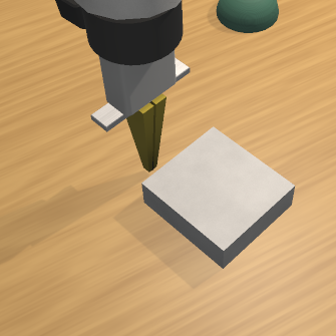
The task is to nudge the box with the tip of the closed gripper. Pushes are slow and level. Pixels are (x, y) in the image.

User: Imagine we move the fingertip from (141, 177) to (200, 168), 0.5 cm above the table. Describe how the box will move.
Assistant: It slides, and turns clockwise by about 15° (seen from above).
